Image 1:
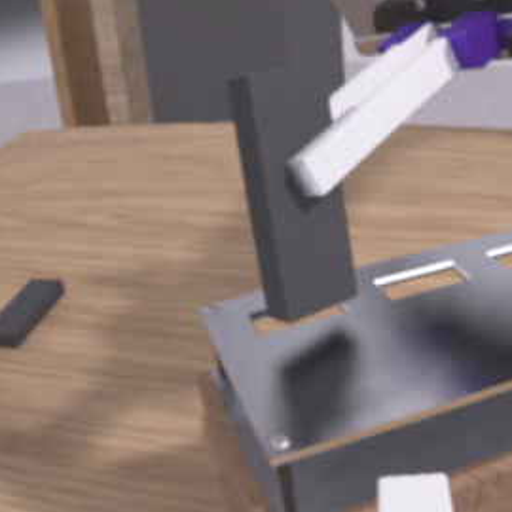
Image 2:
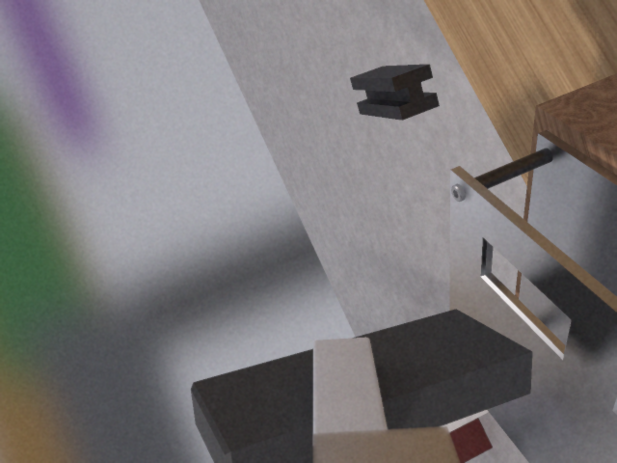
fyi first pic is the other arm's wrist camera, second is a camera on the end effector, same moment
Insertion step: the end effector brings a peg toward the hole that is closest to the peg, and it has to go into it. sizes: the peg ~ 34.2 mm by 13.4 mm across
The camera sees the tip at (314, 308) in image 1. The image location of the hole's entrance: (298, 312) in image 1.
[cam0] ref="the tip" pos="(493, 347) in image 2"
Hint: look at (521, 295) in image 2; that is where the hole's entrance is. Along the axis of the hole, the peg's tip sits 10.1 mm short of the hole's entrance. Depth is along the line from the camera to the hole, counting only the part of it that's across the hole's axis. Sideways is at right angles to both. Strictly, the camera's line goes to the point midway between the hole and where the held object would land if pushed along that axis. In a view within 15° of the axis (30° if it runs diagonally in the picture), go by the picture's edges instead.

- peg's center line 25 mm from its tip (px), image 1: (303, 245)
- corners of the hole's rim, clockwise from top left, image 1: (250, 314), (333, 293), (347, 310), (261, 334)
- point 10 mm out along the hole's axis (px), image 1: (296, 291)
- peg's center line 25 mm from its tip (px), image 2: (426, 368)
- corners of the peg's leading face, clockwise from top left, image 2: (461, 312), (532, 352), (531, 386), (461, 342)
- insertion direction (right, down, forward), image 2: [0.90, -0.37, 0.21]
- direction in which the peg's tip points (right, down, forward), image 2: [0.91, -0.18, 0.38]
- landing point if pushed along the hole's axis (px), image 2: (521, 333)
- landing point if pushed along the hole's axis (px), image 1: (316, 330)
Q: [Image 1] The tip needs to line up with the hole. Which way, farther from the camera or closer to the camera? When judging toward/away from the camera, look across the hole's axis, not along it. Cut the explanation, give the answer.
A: farther
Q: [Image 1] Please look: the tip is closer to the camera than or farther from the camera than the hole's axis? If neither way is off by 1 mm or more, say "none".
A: closer
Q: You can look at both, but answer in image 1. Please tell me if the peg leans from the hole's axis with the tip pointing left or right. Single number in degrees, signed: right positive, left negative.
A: +3.6
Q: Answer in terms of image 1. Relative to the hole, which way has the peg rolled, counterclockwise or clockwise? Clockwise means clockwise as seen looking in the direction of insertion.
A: counterclockwise
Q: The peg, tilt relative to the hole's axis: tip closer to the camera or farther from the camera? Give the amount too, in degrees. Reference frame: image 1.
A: 14.4 deg closer
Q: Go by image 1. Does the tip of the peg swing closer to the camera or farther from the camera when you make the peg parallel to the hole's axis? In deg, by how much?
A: 14.4 deg farther
